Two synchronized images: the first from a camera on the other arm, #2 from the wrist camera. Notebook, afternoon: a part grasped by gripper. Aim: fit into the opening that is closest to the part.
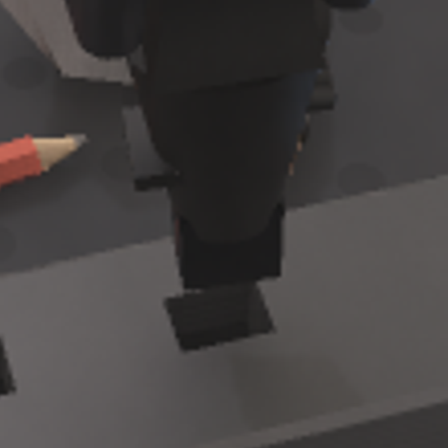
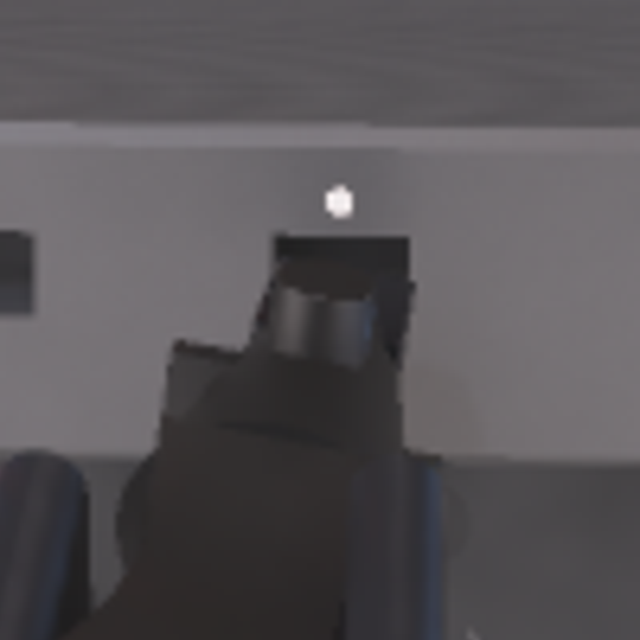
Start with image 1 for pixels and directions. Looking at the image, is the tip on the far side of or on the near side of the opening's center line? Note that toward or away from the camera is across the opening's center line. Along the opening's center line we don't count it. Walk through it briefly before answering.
Image 1: tip at (226, 260), opening at (219, 314)
Image 2: tip at (341, 308), opening at (340, 278)
Let g be the gap along the axis, d the offset away from image 1's camera, and s the offset to the right in image 1
s ≈ -0.3 mm
In image 1 it looks 5.7 mm out along the axis: 0.51 g + 0.86 d = 5.7
In image 2 it looks 2.1 mm out along the axis: 0.41 g - 0.84 d + 0.36 s = 2.1
Solving: g = 8.6 mm, d = 1.6 mm
Answer: far side

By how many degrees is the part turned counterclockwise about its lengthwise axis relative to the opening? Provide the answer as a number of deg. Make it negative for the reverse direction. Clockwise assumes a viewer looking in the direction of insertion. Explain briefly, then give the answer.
Across its tip, its midline runs from (180, 267) to (272, 253)
Matched to the opening, that would run from (182, 272) to (270, 248)
So it's rolled about 8° clockwise
Answer: -8

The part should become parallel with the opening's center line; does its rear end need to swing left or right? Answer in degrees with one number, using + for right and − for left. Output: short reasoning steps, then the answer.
Tip at (226, 260)
30 mm back along its center line: (225, 71)
If it were straight, that would be at (261, 78)
The difference has a component of 36.5 px left
At about 11.44 px/mm, that's 36.5 / 11.44 = 3.2 mm
Its rear end leans asin(3.2 / 30) = 6° that way, so its tip points right
Answer: 6
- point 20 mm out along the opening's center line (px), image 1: (239, 212)
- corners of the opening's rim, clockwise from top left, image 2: (270, 234), (409, 236), (409, 322), (271, 320)
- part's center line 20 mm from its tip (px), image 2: (303, 426)
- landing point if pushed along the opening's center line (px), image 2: (345, 259)
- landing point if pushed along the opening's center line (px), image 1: (218, 302)

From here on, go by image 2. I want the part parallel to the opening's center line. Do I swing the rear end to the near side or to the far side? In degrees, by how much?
3 deg to the far side
